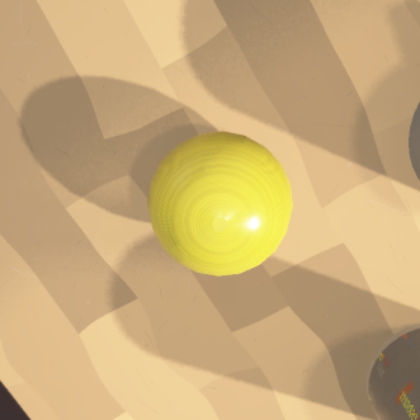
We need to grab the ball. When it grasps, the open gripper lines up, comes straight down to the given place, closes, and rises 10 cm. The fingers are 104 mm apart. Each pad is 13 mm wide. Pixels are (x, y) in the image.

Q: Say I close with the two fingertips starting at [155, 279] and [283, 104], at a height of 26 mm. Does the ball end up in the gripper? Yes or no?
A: Yes
